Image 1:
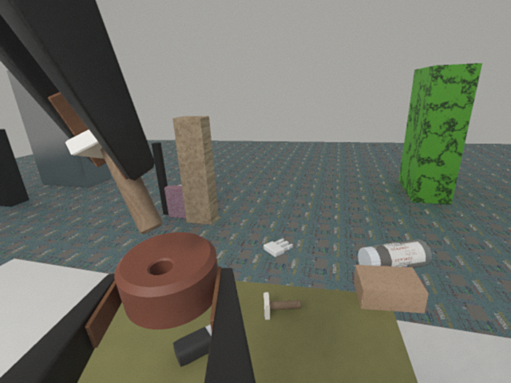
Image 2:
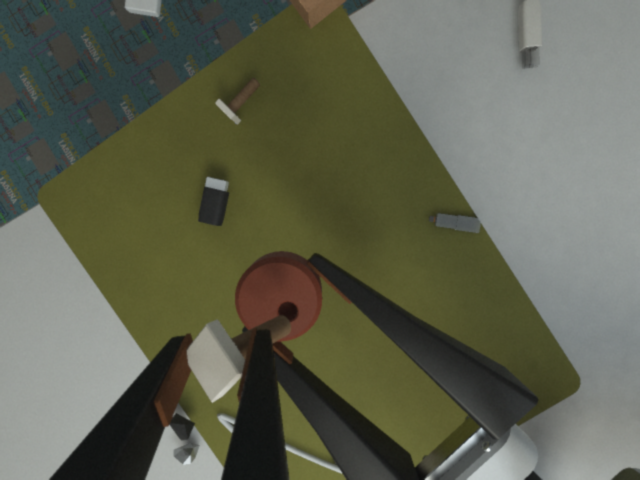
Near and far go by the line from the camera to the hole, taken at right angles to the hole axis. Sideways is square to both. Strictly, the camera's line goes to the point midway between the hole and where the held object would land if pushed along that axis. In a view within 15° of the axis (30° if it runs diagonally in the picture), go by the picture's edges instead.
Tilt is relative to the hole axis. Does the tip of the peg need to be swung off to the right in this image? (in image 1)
No.

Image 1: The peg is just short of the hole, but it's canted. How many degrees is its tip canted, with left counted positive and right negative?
-12°

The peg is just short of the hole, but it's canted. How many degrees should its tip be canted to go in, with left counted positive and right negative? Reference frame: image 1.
+12°

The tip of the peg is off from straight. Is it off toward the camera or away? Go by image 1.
toward

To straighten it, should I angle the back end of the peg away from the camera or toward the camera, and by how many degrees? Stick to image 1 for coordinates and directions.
Toward the camera, 30 degrees

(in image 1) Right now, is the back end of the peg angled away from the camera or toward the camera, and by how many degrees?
Away from the camera, 30 degrees
